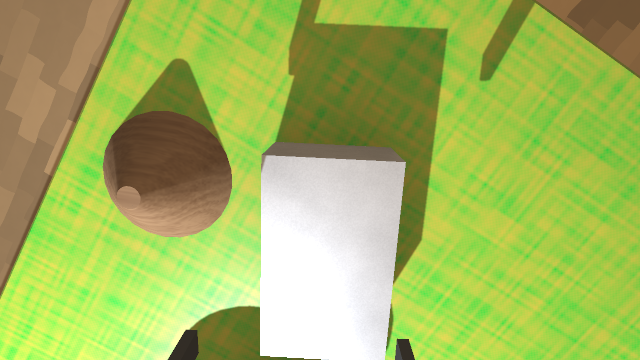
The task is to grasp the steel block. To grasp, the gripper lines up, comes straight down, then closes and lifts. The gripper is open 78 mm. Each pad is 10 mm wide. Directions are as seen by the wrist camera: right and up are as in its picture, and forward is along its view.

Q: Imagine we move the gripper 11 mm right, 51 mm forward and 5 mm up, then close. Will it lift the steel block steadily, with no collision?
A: No.

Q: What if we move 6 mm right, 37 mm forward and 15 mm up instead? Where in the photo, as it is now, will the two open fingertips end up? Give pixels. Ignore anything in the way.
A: (235, 276) and (391, 282)

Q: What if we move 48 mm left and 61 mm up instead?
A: (78, 186) and (272, 192)

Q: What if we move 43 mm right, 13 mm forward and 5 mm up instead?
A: (308, 314) and (489, 322)

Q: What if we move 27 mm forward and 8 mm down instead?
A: (218, 330) and (383, 338)

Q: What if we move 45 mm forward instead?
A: (228, 300) and (376, 307)
